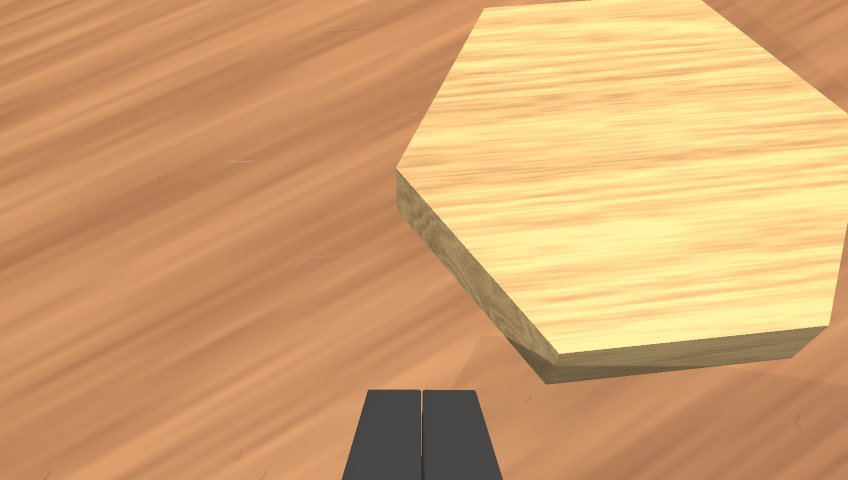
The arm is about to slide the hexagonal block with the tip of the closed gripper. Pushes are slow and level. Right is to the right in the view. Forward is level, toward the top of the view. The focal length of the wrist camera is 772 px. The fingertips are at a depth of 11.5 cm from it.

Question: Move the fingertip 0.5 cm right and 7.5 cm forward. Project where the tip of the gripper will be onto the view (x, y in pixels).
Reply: (446, 75)

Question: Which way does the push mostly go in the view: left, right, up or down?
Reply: up

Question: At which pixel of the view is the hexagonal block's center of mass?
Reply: (626, 169)

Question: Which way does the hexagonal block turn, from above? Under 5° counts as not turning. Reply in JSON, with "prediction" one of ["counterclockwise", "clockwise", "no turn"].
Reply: {"prediction": "clockwise"}

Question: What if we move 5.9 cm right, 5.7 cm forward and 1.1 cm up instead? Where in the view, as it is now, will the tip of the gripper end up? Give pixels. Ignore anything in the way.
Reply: (760, 116)

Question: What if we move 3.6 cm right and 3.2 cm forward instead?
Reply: (634, 268)

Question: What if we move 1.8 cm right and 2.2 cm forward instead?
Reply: (528, 325)
